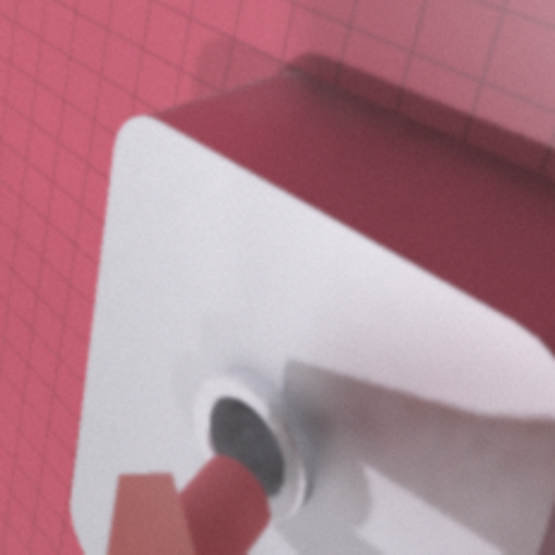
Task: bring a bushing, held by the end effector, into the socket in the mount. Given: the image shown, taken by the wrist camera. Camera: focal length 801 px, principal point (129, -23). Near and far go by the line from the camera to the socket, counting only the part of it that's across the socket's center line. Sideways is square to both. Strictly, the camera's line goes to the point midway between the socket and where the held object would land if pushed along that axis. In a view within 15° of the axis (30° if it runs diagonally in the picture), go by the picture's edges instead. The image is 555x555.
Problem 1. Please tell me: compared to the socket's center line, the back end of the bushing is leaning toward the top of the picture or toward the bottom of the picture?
Down
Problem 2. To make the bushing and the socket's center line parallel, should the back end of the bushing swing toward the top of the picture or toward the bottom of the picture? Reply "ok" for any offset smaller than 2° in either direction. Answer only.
Up
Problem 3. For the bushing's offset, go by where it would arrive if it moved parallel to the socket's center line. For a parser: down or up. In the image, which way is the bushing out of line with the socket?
down
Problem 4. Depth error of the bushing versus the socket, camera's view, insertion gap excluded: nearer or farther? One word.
nearer
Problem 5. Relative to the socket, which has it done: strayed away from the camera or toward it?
toward
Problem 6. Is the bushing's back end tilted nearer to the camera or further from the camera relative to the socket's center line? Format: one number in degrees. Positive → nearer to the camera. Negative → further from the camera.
0
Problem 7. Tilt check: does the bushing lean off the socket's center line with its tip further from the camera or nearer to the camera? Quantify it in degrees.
0°
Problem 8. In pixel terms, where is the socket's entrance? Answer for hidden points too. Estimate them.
(243, 448)
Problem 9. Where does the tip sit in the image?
(236, 494)
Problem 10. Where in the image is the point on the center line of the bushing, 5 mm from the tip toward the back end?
(208, 527)
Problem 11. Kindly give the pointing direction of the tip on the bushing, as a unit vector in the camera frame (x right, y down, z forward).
[0.64, -0.19, 0.74]
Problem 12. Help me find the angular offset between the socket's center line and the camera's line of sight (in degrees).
52
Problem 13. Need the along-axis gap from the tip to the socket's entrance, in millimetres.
5.7
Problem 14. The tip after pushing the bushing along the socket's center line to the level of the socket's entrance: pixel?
(269, 465)
